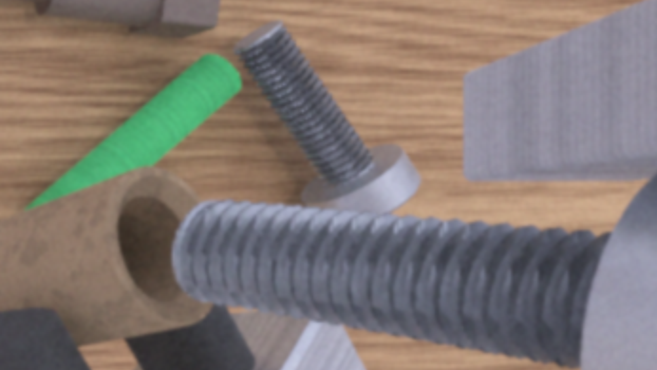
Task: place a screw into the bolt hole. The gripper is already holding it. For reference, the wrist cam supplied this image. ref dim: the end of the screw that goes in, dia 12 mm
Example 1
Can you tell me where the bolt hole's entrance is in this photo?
[168, 244]
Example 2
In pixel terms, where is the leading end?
[204, 249]
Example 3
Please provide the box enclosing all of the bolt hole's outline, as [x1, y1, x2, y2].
[129, 191, 206, 298]
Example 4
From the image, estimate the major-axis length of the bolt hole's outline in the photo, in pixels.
110
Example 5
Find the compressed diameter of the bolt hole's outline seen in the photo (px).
72
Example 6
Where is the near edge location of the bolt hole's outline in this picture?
[132, 254]
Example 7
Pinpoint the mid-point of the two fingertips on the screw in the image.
[551, 315]
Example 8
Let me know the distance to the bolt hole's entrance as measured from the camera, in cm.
13.0 cm
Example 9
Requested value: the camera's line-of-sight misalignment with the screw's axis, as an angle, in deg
53
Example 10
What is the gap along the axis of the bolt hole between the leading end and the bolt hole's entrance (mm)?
5.5
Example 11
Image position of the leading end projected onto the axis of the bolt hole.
[208, 232]
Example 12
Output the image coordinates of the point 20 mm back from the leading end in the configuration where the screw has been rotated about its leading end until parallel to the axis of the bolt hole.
[383, 200]
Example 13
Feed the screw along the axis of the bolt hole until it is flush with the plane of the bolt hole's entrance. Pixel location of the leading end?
[165, 260]
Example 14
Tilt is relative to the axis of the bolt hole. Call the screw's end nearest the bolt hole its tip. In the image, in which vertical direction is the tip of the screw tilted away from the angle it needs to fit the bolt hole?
Up
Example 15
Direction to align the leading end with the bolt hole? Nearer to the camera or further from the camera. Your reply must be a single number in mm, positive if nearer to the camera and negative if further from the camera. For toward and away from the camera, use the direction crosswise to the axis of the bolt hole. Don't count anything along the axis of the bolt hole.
-1.5
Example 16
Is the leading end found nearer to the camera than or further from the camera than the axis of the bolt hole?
Nearer
